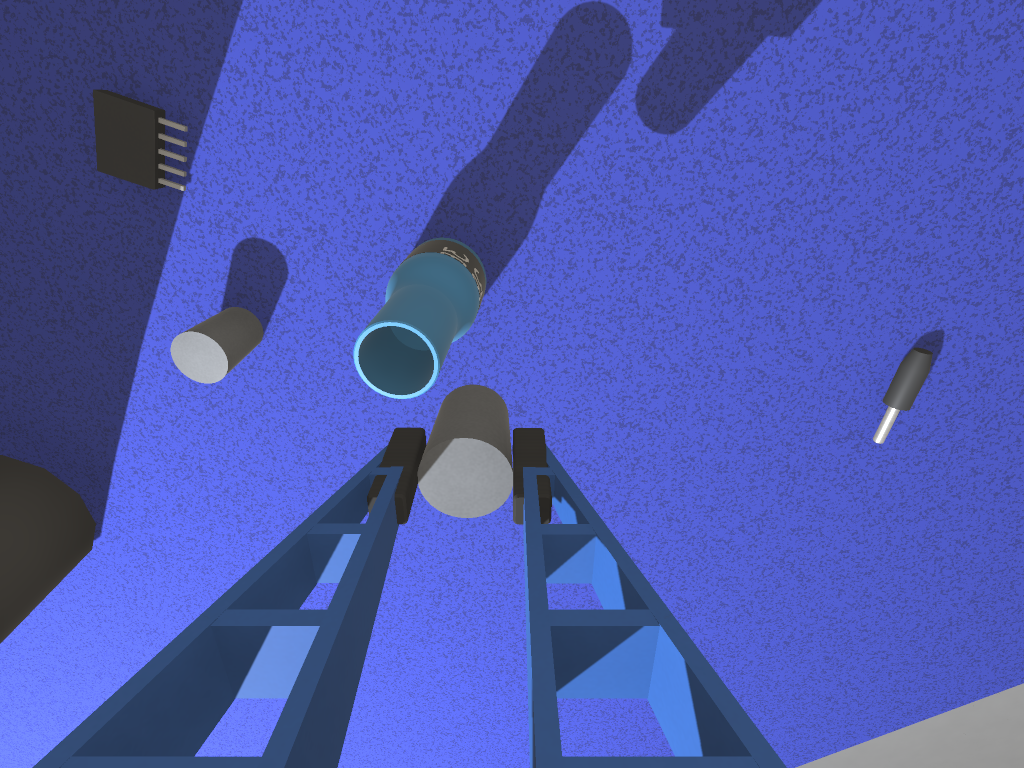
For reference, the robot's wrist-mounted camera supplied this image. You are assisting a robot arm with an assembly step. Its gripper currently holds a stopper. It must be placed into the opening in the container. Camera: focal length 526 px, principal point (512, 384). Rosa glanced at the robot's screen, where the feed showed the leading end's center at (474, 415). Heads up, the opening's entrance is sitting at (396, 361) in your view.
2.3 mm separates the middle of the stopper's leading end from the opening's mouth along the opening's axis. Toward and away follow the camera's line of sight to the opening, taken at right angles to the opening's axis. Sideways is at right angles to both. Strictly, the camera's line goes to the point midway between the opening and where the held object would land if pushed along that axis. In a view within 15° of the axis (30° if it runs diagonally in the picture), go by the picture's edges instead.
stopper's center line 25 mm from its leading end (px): (467, 468)
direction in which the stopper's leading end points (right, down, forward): [0.00, -0.42, 0.91]
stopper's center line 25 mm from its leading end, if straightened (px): (460, 473)
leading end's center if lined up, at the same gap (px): (393, 365)
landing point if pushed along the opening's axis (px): (475, 411)
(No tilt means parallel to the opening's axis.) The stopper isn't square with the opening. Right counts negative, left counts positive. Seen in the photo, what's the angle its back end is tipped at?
-2.2°
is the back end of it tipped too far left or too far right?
right
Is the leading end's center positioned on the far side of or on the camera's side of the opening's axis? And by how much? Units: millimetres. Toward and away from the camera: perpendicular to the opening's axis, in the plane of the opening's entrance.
far side, 5 mm
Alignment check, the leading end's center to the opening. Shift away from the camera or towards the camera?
towards
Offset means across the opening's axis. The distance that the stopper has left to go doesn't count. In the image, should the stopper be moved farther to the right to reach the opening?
No
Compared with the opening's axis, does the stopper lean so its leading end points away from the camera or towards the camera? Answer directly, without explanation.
away
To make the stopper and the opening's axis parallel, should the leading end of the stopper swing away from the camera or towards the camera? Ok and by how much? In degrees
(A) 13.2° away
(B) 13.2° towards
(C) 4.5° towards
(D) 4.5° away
C
